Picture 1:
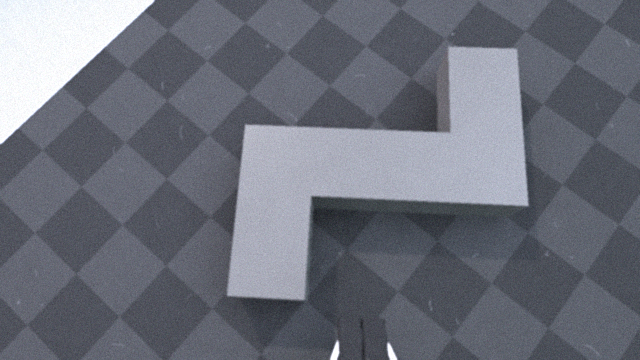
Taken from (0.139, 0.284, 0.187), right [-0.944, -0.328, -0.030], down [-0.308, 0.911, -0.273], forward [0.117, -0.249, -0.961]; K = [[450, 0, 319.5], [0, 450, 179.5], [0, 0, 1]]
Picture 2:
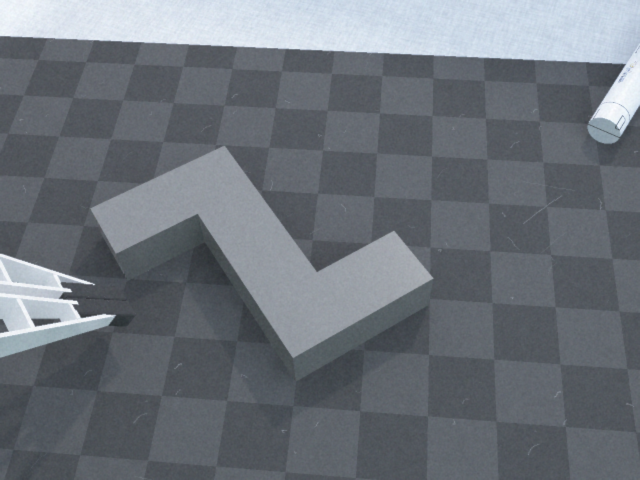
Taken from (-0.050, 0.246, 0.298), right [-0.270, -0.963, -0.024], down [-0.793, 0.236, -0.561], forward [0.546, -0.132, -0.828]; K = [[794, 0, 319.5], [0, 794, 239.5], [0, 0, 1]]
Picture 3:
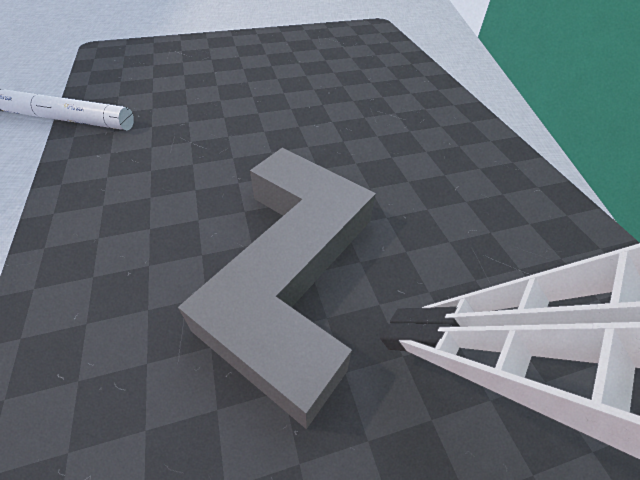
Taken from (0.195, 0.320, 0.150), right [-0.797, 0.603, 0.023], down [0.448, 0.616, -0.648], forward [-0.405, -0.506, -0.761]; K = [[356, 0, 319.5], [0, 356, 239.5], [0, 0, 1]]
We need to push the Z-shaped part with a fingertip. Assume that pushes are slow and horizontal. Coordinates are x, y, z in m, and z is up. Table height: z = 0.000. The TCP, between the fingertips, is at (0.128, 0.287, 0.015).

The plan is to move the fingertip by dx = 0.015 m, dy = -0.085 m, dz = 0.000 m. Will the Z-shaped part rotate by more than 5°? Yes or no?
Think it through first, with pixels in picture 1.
The push goes from (361, 324) to (388, 109).
In picture 1, it goes mostly up.
The center of mass is at (379, 172). Projected to the push's height, it's at (380, 168).
The push's line passes through the center of mass.
Pushing up, through the center of mass, slides it with almost no turn.
Answer: No

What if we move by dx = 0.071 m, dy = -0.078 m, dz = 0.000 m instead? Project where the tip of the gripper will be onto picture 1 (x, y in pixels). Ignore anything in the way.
(256, 84)

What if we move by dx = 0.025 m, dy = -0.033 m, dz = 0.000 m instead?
(324, 217)
